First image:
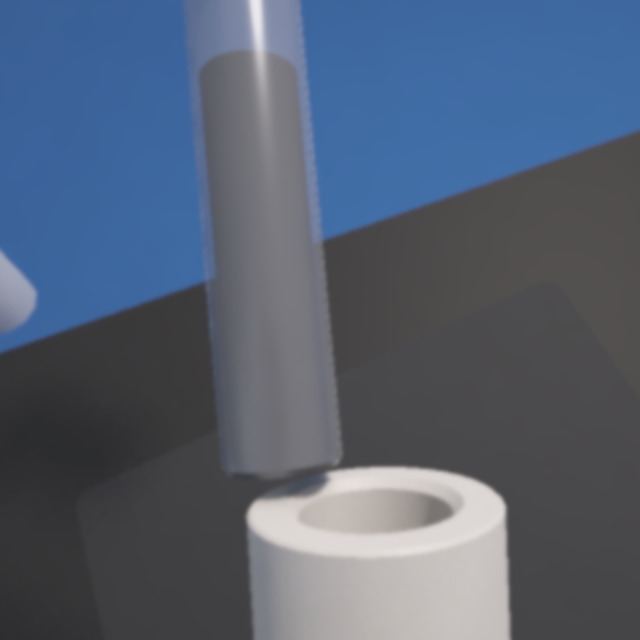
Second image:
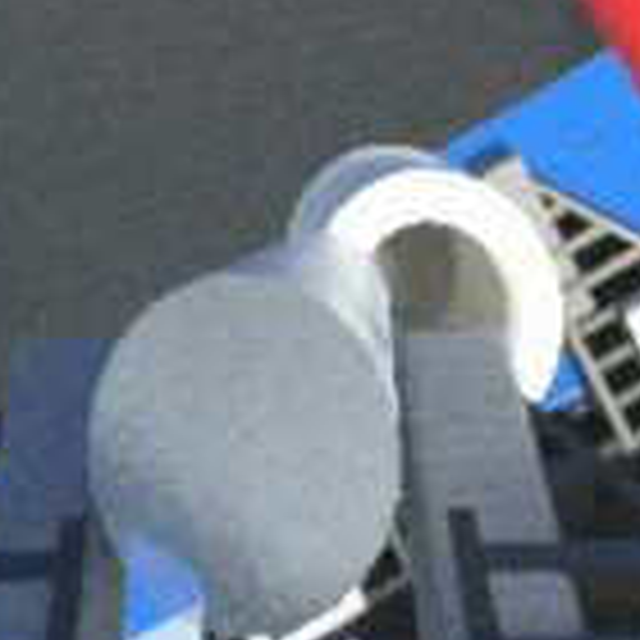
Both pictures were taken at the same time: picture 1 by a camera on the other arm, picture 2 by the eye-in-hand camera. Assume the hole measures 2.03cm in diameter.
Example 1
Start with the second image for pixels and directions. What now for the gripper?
Tilt the gripped object's tail end 5° to the right and 4° toward the bottom of the picture, pivoting on its tip. Shift the gripped object 14.6 mm to the right. Then slide it straight in.
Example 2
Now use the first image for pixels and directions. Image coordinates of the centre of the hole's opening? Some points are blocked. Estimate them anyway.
[374, 500]
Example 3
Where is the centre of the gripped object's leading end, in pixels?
[283, 468]
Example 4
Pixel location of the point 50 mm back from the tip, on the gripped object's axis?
[253, 129]
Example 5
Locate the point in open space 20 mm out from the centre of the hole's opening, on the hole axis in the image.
[367, 347]
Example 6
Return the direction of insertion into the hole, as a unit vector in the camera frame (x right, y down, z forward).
[0.05, 1.00, 0.04]
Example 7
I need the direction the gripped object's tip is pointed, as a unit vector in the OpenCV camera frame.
[0.10, 0.99, -0.06]
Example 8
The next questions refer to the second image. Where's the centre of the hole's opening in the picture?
[433, 306]
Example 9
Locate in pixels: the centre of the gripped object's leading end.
[321, 304]
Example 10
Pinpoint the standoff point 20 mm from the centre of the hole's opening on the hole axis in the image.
[456, 332]
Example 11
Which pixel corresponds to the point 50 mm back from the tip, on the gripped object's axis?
[298, 345]
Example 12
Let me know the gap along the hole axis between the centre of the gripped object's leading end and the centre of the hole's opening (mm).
2.9 mm
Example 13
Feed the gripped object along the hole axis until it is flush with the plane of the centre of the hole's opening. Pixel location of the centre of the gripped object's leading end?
[320, 301]
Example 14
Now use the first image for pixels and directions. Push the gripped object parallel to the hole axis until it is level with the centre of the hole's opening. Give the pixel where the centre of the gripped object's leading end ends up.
[284, 488]
